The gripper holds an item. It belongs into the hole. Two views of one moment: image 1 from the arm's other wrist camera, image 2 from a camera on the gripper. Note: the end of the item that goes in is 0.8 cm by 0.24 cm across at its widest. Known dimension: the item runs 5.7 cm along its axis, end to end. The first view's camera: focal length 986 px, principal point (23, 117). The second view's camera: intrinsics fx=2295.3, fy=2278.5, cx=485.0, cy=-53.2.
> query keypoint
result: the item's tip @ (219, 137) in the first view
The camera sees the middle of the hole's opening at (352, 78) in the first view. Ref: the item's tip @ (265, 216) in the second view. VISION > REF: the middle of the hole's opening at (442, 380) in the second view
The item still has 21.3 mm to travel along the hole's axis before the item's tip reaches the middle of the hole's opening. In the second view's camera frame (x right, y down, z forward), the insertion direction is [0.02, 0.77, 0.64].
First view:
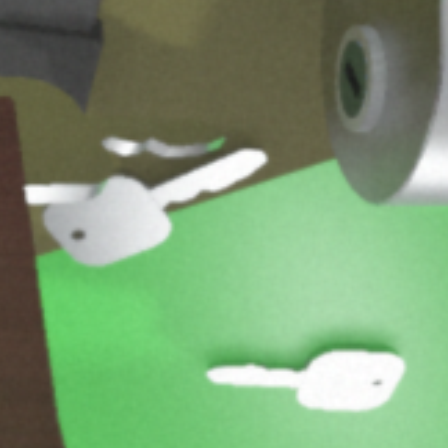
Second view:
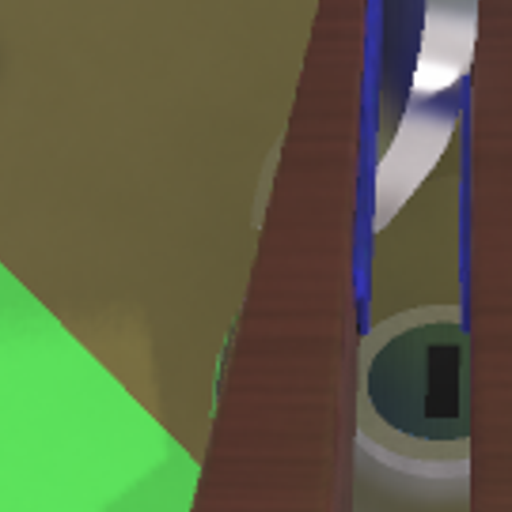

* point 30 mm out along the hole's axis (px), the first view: (182, 77)
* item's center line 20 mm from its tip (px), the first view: (131, 136)
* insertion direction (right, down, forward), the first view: [1.00, 0.01, 0.01]
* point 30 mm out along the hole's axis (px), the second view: (432, 150)
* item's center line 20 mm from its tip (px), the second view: (322, 130)
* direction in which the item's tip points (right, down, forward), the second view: [-0.30, 0.44, 0.84]
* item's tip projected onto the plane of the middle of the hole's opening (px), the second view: (283, 375)
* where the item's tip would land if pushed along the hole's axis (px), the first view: (333, 138)
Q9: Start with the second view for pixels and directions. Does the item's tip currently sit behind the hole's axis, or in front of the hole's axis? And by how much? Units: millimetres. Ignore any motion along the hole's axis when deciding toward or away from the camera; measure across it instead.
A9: 2.3 mm behind
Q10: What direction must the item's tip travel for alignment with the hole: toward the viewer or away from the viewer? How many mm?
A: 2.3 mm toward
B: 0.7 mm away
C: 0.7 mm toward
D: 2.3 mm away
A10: A
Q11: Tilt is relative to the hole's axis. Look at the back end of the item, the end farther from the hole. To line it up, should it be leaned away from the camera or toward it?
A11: Away
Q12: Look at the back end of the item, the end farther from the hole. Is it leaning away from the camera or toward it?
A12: Toward it
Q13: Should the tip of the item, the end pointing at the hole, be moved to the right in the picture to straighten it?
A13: Yes
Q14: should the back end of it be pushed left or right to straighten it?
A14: left
